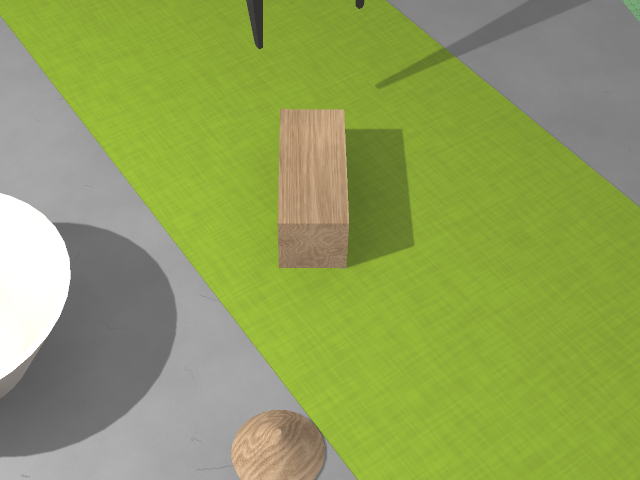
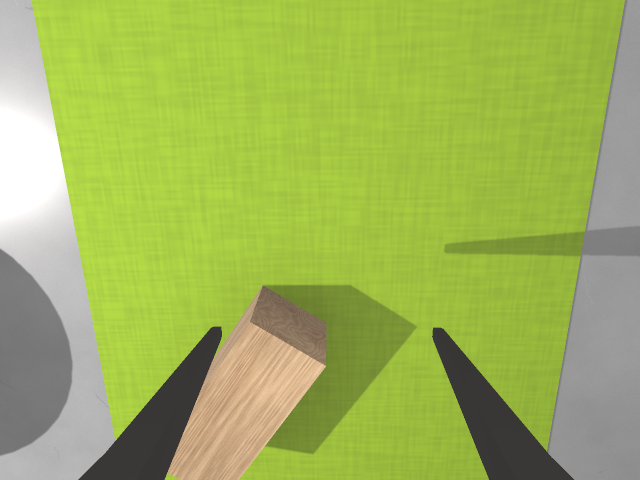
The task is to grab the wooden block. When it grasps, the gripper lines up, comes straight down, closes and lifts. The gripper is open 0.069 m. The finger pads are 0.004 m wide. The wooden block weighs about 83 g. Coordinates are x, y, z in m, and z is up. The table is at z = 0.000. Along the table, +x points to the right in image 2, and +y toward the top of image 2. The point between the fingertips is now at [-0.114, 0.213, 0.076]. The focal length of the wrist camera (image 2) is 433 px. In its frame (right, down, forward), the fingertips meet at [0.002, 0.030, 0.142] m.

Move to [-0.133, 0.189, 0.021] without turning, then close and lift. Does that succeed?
No.
